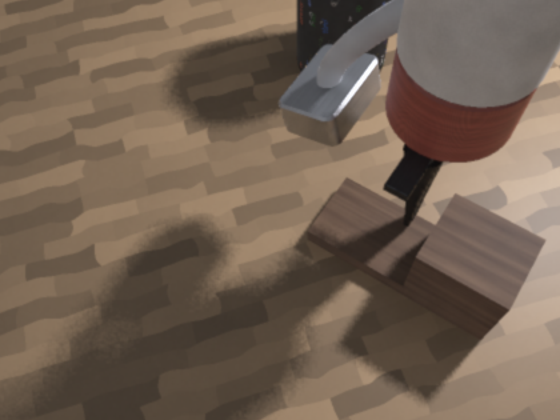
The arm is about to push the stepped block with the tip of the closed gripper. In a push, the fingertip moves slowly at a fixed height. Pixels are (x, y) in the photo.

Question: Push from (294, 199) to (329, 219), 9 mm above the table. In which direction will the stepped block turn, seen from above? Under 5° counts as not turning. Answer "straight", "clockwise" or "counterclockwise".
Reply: straight
